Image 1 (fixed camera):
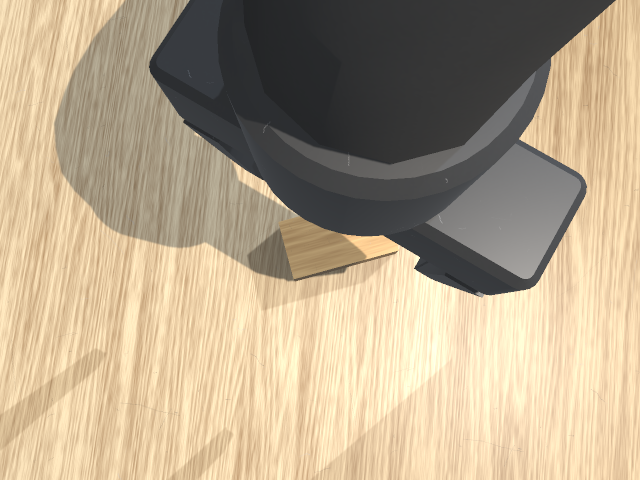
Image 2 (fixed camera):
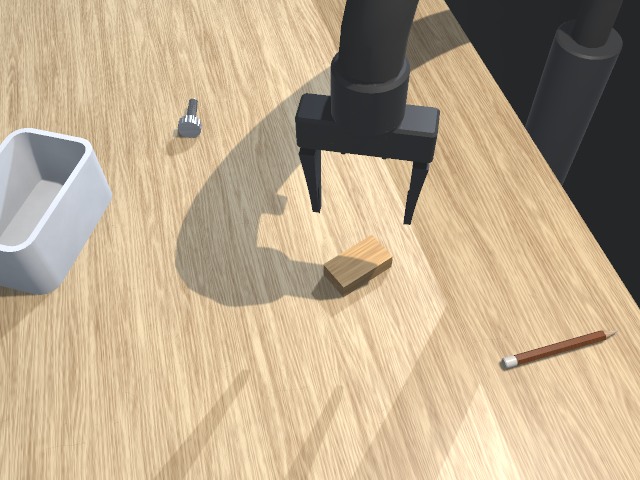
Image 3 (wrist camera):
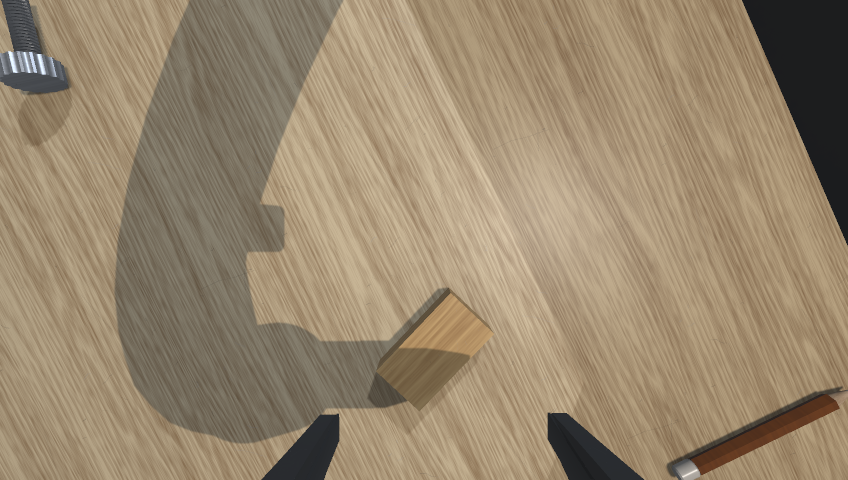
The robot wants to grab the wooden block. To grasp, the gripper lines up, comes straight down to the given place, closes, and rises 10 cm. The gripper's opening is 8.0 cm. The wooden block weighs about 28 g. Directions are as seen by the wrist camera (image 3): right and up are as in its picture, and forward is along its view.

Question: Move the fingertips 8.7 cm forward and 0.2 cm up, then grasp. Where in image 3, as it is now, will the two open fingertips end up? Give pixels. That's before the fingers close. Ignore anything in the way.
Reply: (372, 352) and (501, 351)

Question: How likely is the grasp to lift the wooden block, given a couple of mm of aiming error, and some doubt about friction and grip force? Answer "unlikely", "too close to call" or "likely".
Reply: likely
